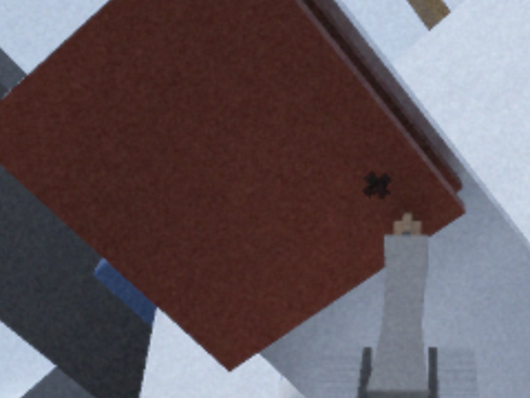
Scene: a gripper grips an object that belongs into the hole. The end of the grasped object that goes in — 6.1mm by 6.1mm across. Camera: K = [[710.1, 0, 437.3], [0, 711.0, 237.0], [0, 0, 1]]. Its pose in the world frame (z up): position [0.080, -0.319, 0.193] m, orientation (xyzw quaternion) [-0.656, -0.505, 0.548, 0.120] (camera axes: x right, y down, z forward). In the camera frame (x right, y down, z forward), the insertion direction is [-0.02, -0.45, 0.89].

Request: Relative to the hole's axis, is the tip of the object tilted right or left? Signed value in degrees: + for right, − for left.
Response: 0

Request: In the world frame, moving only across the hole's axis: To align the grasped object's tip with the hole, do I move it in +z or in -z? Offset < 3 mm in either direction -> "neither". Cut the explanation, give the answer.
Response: +z

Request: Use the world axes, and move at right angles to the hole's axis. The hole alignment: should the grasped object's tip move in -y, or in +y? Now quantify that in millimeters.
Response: +y, 0.3 mm

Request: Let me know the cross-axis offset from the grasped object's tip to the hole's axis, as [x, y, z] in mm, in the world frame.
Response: [0.0, 0.3, 11.9]

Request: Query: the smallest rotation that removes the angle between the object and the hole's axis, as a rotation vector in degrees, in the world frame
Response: [0, 0, 0]

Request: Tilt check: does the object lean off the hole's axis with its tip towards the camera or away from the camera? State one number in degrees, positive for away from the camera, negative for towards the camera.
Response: 0

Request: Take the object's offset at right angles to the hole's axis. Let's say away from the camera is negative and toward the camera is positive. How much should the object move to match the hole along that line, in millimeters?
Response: +8.9 mm

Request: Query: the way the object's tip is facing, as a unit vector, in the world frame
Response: [-0.99, -0.16, 0.00]
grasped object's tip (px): [407, 224]
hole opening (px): [377, 186]
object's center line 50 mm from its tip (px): [401, 349]
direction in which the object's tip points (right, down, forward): [-0.02, -0.45, 0.89]
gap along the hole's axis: 0.6 mm
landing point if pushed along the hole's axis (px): [407, 223]
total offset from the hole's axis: 11.9 mm
